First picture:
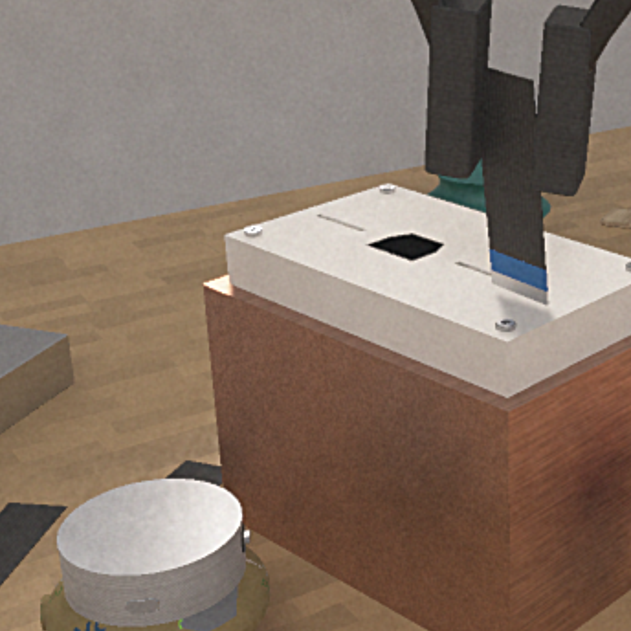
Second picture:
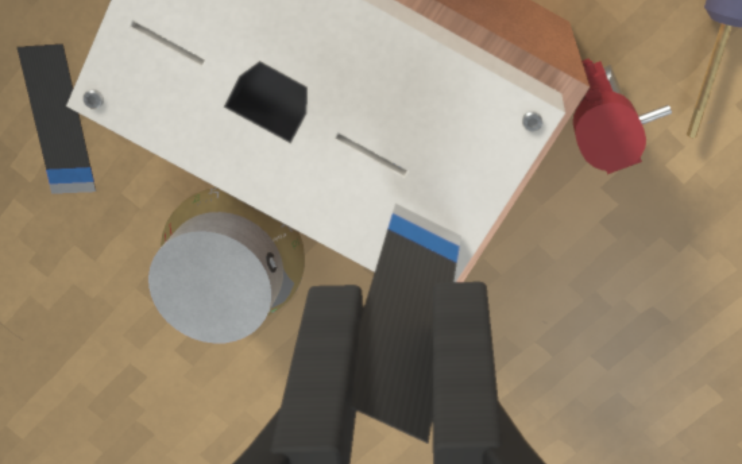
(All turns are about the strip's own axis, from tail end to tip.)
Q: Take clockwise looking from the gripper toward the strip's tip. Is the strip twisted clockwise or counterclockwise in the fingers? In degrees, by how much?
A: clockwise, 28°
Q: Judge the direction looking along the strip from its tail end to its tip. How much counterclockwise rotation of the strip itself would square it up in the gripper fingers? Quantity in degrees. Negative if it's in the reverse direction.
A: 28
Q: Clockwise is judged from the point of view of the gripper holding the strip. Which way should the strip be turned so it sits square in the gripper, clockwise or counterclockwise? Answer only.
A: counterclockwise
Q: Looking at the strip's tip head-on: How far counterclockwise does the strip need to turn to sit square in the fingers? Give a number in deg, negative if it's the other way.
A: -28
